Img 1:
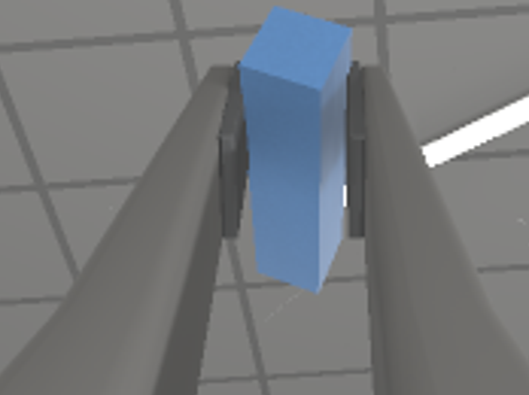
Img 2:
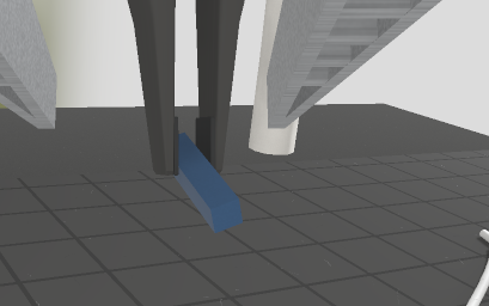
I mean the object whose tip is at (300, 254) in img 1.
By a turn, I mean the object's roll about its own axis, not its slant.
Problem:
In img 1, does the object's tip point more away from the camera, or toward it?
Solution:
Away
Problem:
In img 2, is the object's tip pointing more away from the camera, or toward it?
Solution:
Toward
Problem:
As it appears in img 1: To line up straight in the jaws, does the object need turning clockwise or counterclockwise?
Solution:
Counterclockwise
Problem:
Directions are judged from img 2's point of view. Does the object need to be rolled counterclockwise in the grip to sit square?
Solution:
No
